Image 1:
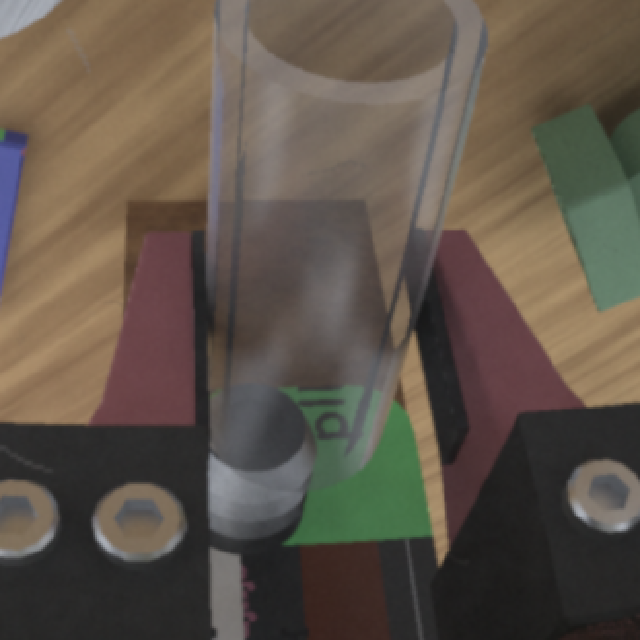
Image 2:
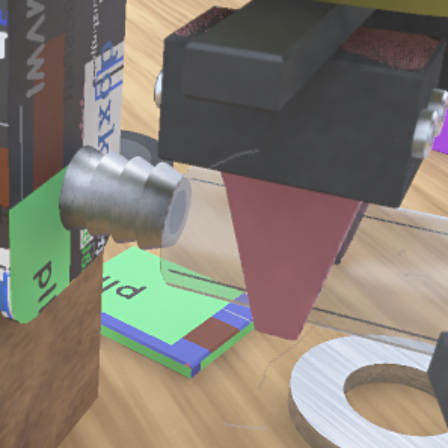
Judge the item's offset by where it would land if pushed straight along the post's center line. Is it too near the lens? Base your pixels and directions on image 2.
Yes
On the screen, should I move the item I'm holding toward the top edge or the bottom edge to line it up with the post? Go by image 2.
top
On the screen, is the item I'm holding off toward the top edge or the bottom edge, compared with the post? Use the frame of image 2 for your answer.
bottom
